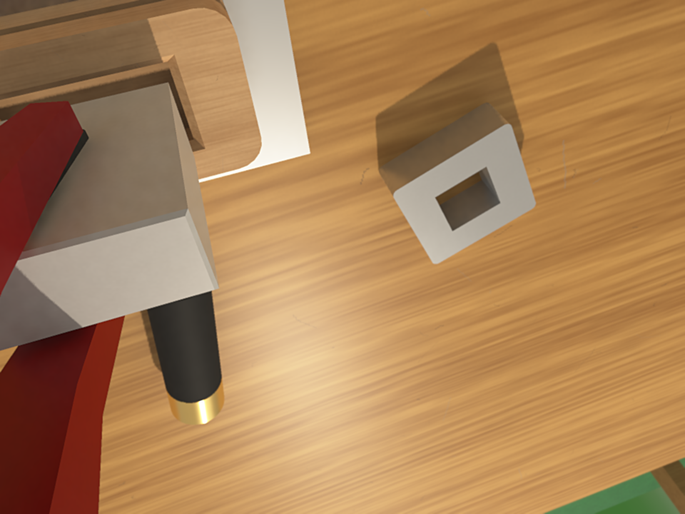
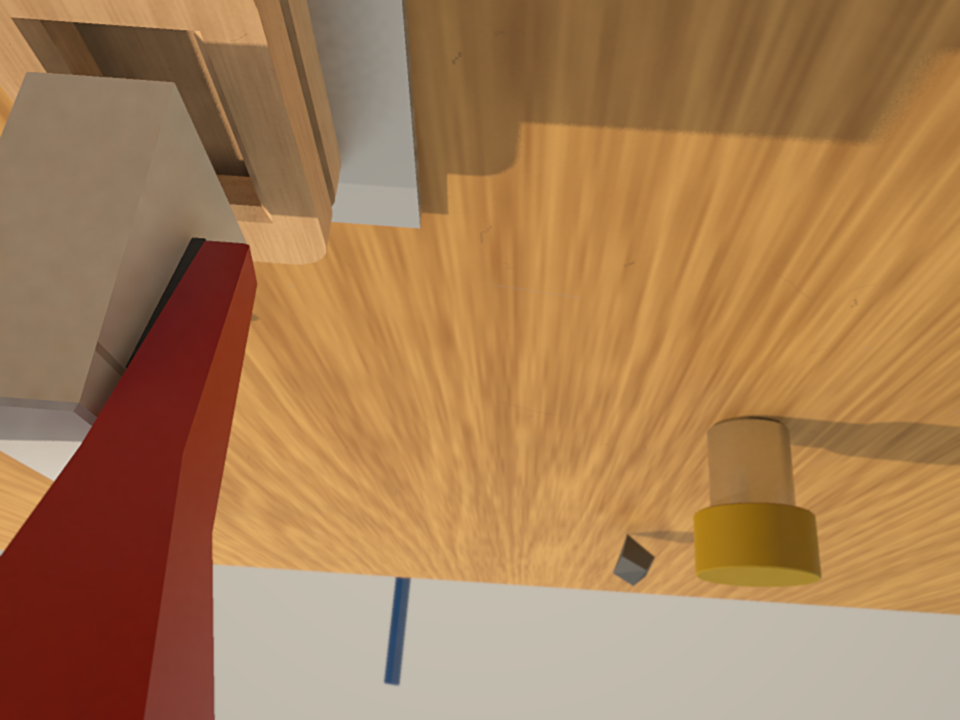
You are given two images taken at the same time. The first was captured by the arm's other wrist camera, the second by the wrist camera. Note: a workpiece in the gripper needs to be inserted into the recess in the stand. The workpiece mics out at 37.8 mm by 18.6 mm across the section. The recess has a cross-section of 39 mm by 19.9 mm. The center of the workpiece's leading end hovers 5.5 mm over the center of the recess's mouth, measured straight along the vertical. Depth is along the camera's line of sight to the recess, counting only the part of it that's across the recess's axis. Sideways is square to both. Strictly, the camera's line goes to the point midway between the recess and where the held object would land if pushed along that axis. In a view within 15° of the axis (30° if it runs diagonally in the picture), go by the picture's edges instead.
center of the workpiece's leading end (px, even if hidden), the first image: (94, 141)
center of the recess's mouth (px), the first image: (94, 128)
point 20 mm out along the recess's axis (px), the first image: (92, 179)
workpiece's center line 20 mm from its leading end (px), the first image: (92, 196)
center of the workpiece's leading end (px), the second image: (155, 167)
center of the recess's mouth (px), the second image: (164, 137)
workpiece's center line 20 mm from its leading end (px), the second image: (120, 285)
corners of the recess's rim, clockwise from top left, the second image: (34, 30), (189, 42), (259, 216), (145, 207)
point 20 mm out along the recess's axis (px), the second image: (130, 251)
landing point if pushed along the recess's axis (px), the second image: (163, 137)
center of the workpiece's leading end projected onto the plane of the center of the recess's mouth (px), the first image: (94, 128)
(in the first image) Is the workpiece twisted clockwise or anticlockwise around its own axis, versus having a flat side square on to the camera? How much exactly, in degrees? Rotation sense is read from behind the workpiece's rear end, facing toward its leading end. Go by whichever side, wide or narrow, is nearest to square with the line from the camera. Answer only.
24° anticlockwise
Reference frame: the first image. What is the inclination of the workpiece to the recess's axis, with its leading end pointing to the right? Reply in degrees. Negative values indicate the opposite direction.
0
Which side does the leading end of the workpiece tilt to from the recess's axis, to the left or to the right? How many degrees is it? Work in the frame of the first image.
0°
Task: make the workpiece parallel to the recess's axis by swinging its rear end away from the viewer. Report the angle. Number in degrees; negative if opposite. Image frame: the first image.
0
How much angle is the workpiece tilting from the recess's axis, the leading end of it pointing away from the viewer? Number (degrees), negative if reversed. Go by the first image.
0
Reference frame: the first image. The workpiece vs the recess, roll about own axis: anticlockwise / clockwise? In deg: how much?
0°
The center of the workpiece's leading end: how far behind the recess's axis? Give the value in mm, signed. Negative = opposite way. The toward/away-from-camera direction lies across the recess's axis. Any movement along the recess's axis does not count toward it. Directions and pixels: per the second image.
0.0
